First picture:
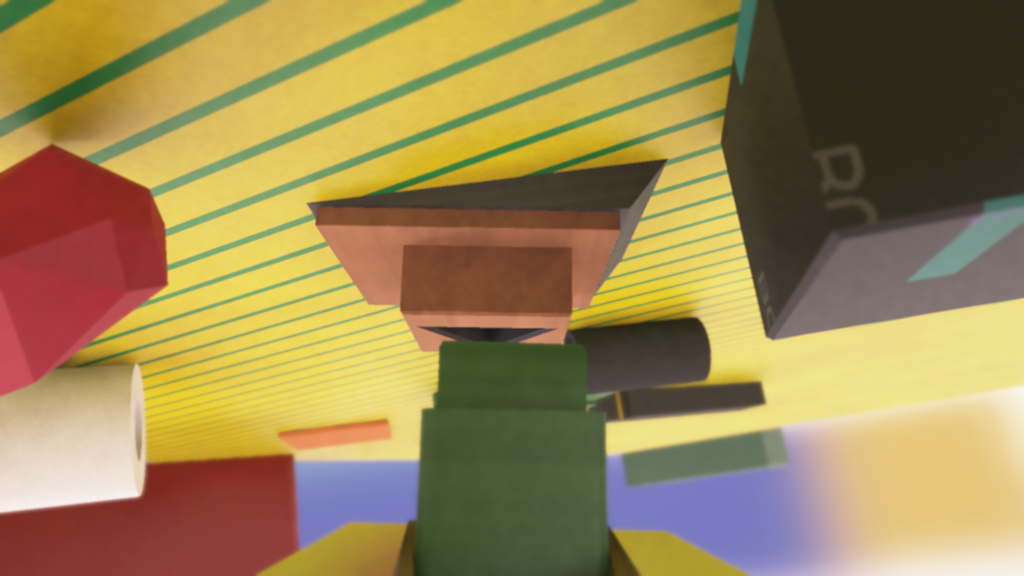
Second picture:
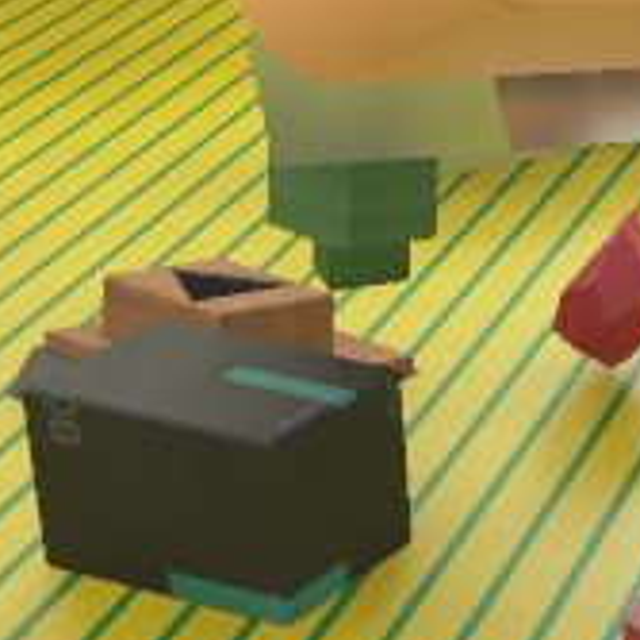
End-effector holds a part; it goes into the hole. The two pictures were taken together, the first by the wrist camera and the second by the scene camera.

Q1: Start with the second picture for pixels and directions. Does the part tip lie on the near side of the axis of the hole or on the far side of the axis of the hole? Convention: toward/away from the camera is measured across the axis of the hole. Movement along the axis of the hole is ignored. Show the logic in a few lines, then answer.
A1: The second picture: tip at (350, 280), hole at (219, 284)
The first picture: tip at (510, 350), hole at (488, 336)
Let g be the gap along the axis, d the offset away from the second picture's camera, and s the offset to the right in the second picture
s ≈ 18.4 mm
In the second picture it looks 1.5 mm out along the axis: 0.97 g + 0.25 d - 0.01 s = 1.5
In the first picture it looks 2.3 mm across the axis (right is positive): -0.65 d - 0.76 s = 2.3
Solving: g = 8.2 mm, d = -25.1 mm
Final answer: near side
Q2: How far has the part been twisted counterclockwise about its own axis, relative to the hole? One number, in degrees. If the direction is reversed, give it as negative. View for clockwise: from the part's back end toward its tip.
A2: -3
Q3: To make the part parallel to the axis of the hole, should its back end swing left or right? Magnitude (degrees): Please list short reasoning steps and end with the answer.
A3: Tip at (350, 280)
10 mm back along its center line: (352, 210)
If it were straight, that would be at (352, 210)
The difference has a component of 0.2 px left
At about 7.31 px/mm, that's 0.2 / 7.31 = 0.0 mm
Its back end leans asin(0.0 / 10) = 0° that way
Final answer: 0°
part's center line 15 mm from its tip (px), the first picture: (508, 499)
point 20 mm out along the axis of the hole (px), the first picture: (484, 478)
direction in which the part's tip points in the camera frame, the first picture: [0.01, -0.96, 0.27]
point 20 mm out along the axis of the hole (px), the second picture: (221, 151)
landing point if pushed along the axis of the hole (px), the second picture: (348, 336)
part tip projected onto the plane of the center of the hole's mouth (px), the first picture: (511, 274)
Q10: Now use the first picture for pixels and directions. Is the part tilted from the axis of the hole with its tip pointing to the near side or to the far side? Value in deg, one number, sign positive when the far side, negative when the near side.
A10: 0
